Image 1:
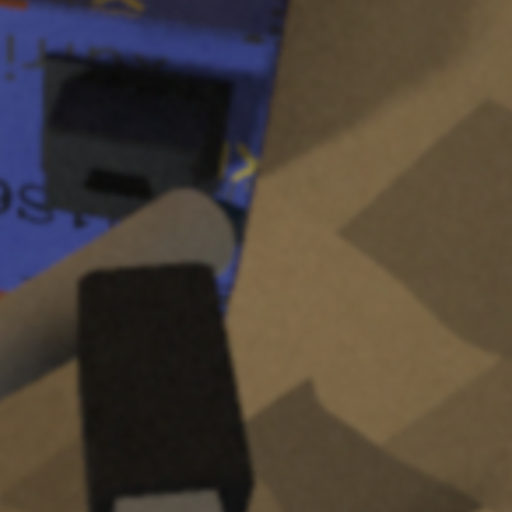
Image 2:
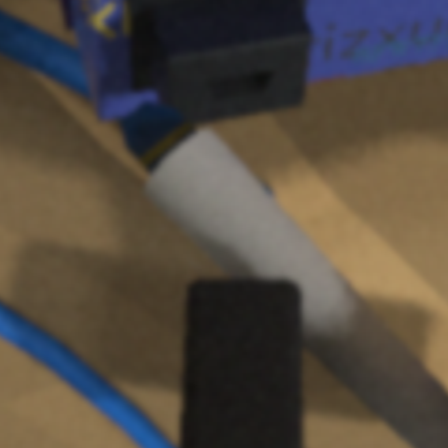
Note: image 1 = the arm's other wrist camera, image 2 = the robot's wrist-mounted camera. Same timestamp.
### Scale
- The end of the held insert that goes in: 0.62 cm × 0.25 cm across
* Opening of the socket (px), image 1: [118, 184]
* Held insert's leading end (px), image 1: [233, 209]
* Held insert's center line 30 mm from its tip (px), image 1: [13, 342]
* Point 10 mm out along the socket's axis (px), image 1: [97, 260]
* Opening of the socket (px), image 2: [239, 85]
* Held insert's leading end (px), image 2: [132, 113]
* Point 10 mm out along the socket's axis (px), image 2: [268, 164]
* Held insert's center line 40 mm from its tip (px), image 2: [429, 419]
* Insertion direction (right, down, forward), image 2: [-0.28, -0.74, 0.61]
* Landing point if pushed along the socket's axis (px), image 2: [130, 106]
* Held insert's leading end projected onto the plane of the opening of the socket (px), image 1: [234, 202]
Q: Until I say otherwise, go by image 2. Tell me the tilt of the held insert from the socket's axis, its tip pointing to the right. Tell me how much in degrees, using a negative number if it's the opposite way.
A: -25
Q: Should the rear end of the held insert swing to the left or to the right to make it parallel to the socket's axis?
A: Left
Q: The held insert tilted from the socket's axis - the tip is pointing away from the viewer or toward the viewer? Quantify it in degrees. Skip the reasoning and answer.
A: Toward, 21°
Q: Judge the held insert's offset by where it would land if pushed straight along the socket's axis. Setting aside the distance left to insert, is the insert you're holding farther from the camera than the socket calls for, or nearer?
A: Nearer
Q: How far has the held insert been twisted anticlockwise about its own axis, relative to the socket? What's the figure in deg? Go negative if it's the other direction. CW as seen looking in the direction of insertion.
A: 5
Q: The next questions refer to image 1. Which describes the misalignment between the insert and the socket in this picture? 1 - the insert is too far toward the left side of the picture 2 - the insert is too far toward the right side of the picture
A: 2
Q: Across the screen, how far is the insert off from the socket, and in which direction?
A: 10.9 mm to the right
